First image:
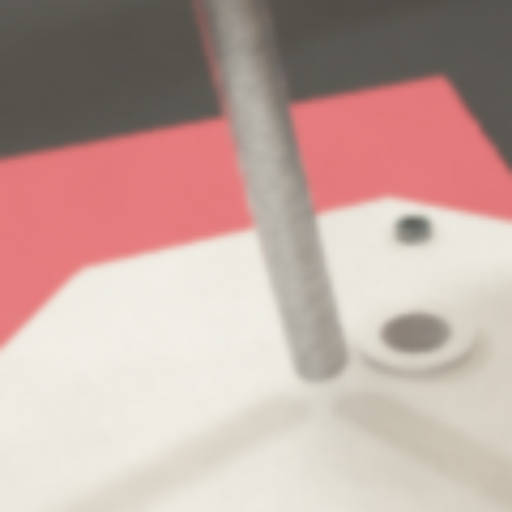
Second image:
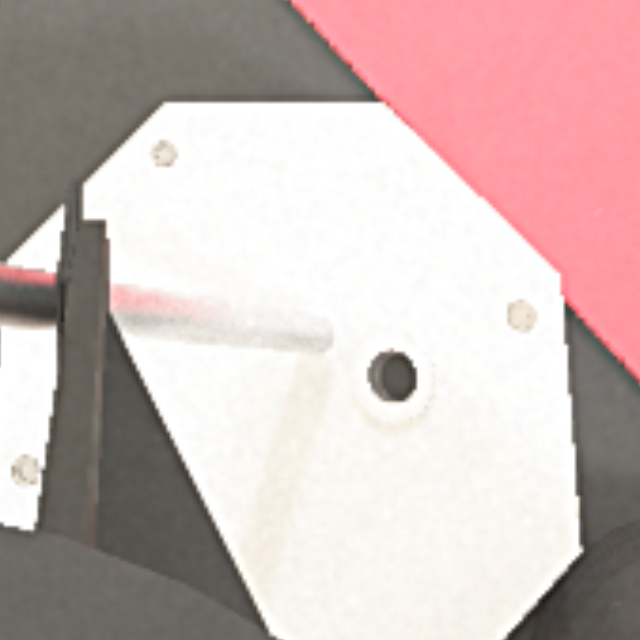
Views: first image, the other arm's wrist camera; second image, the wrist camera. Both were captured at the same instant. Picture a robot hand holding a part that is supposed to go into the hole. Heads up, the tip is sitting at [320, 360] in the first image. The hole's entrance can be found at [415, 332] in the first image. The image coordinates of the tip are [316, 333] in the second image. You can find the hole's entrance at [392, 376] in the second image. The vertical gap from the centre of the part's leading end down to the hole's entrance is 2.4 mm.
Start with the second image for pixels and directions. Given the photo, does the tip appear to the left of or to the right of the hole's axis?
left
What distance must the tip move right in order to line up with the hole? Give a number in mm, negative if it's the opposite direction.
10.9
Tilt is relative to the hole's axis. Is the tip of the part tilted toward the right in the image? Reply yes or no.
yes
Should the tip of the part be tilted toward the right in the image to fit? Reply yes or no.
no
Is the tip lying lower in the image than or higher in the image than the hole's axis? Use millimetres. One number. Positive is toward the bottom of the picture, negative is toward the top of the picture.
-6.0
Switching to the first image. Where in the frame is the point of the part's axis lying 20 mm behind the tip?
[284, 220]
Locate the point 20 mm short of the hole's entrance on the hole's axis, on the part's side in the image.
[409, 165]
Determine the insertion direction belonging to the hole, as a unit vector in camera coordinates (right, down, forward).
[0.07, 0.79, 0.61]
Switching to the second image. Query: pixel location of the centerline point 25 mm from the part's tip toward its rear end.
[252, 325]
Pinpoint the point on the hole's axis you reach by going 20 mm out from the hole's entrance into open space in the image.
[383, 375]
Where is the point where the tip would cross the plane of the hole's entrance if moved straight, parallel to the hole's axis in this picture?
[318, 334]
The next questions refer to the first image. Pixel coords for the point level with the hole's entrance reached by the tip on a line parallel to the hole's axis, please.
[321, 379]
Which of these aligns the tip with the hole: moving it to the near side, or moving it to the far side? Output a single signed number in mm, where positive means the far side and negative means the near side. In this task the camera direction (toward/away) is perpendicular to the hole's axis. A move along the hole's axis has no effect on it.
7.4
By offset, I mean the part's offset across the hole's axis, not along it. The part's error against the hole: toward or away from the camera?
Toward
